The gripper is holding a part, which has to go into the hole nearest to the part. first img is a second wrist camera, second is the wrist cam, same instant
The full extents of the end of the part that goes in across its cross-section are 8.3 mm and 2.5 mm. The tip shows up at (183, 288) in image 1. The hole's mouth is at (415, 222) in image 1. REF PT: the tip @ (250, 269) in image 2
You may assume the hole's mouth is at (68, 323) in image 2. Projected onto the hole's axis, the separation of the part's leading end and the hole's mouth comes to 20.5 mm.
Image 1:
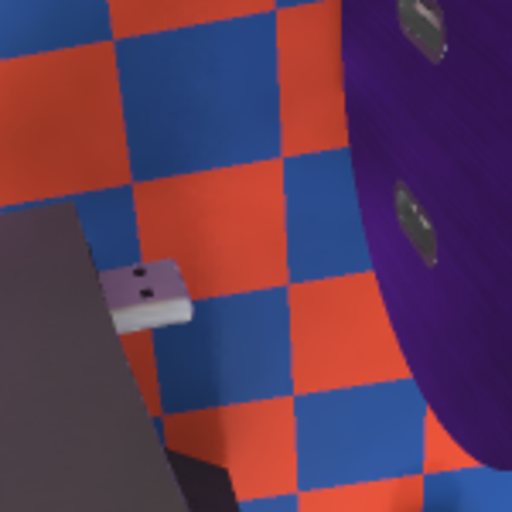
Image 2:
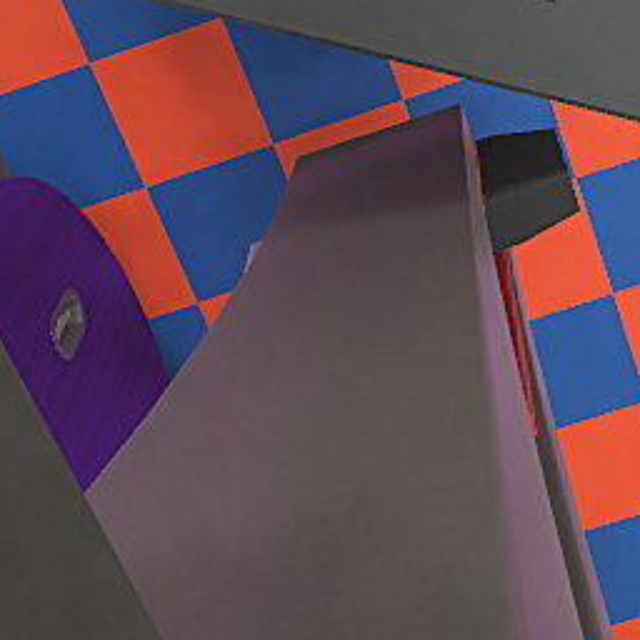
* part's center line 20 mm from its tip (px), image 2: (443, 207)

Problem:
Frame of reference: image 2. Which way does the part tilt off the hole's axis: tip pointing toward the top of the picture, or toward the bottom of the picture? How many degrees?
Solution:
1 degree up

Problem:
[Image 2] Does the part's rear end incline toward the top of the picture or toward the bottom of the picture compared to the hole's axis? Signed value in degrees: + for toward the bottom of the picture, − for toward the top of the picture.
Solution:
+1
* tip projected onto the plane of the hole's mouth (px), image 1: (428, 247)
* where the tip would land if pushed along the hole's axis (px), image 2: (59, 333)
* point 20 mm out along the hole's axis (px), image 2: (251, 262)
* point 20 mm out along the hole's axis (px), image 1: (182, 261)

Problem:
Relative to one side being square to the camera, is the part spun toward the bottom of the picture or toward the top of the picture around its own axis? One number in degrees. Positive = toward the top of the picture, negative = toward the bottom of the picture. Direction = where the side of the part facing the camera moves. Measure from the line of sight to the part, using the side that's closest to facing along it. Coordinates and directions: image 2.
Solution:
-24
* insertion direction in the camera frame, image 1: [0.98, -0.16, -0.08]

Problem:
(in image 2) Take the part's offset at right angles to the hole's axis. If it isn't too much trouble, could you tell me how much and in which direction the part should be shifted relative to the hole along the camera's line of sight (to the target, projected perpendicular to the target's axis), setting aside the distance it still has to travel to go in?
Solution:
3.3 mm away from the camera

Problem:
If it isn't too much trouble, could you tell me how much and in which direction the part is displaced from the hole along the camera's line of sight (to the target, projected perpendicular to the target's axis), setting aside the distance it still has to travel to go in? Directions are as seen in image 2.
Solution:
3.3 mm toward the camera

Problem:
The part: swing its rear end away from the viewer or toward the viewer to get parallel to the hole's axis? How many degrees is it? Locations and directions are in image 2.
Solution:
2 degrees away
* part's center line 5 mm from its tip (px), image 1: (125, 298)
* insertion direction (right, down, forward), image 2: [-0.94, 0.32, 0.09]
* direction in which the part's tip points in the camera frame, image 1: [0.98, -0.19, -0.05]

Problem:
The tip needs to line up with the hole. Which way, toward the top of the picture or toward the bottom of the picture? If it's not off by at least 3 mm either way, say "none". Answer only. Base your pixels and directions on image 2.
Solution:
none
